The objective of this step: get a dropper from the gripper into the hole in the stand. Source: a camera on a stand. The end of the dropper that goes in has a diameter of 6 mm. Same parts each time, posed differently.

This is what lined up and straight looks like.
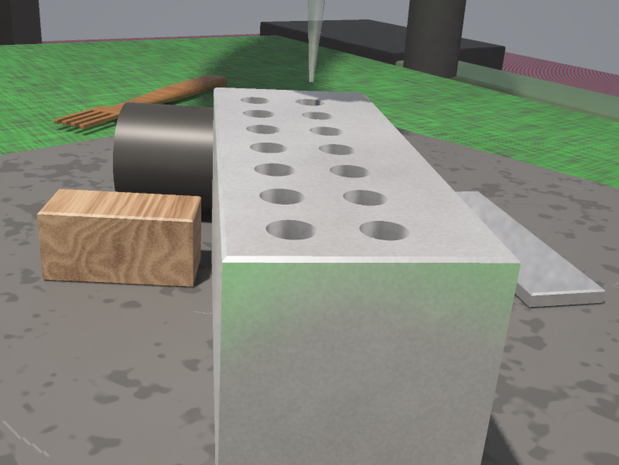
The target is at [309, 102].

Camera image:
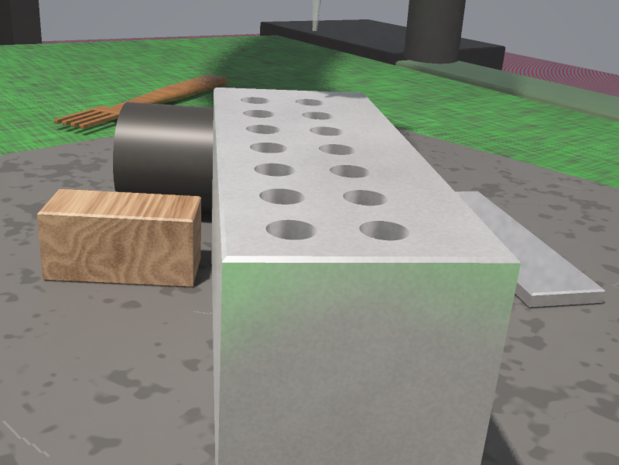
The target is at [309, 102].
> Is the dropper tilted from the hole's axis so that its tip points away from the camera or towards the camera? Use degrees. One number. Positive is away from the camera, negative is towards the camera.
1.1
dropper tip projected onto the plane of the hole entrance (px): [310, 101]

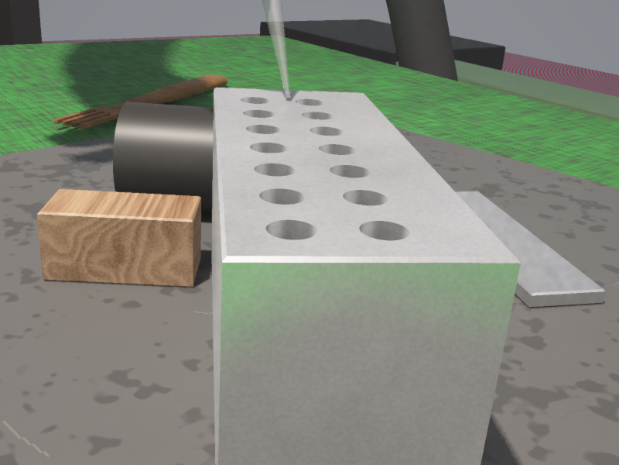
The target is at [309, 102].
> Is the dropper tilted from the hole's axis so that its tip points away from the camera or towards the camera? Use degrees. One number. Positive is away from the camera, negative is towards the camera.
-14.8
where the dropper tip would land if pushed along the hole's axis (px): [288, 101]

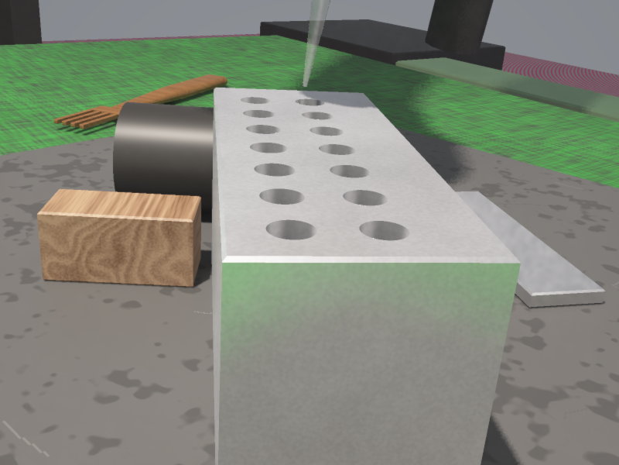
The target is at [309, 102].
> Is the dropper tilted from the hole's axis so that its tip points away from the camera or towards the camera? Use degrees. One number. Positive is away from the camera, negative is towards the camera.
5.2
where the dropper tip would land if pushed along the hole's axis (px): [303, 103]
